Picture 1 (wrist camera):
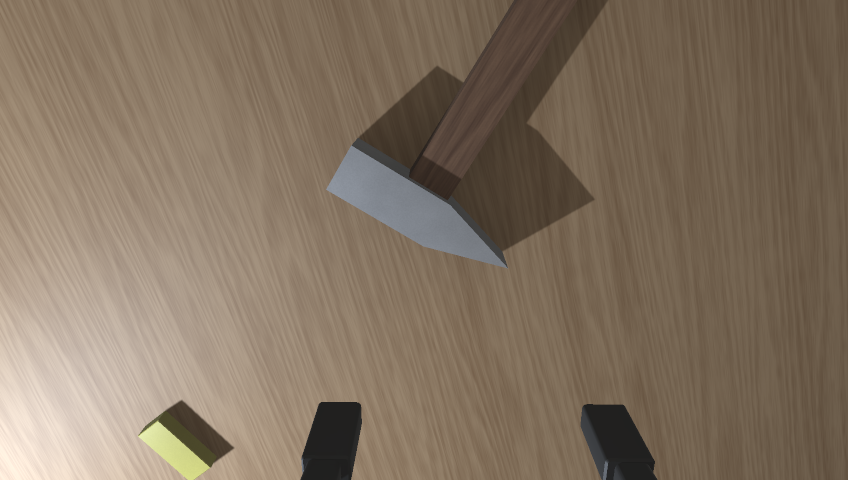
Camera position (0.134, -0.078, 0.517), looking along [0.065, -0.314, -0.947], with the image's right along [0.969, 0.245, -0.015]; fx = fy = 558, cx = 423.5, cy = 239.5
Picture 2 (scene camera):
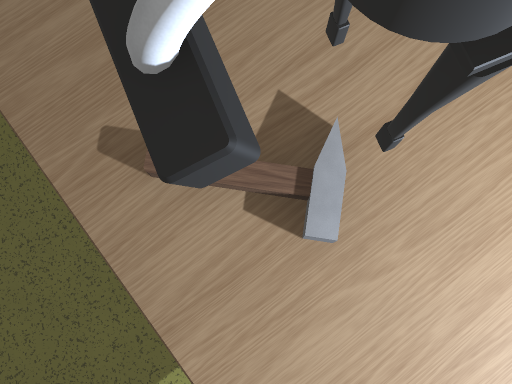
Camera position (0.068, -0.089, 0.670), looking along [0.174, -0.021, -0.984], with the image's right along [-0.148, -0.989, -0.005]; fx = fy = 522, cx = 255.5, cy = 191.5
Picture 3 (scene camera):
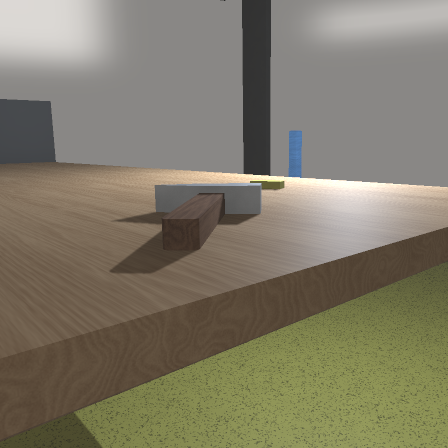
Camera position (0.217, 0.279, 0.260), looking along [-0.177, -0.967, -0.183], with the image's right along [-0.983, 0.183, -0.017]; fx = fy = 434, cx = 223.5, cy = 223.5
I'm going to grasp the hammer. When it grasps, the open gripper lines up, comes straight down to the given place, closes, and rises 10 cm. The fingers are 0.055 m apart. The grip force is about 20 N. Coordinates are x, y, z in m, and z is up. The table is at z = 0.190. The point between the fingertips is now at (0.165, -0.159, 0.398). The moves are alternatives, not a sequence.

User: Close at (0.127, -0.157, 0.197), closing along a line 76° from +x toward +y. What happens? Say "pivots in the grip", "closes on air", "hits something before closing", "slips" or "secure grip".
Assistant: secure grip

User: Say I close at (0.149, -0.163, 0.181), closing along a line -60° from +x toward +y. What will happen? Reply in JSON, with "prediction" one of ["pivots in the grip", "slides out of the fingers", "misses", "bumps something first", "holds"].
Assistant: {"prediction": "bumps something first"}

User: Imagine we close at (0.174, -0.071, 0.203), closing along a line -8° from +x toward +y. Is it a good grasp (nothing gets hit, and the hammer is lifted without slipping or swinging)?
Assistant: No.

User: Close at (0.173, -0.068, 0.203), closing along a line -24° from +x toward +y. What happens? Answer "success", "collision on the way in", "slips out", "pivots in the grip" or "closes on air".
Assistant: pivots in the grip

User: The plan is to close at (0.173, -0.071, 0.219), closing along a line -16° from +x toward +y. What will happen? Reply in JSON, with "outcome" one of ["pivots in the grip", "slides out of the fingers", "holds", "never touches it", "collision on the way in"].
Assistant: {"outcome": "never touches it"}

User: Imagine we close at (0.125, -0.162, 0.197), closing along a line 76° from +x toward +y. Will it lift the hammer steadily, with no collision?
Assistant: Yes.

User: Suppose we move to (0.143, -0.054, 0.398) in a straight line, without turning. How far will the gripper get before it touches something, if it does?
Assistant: All the way

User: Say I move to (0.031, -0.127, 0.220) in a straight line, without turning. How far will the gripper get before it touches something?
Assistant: All the way

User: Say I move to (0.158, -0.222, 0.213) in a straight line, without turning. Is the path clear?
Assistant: Yes
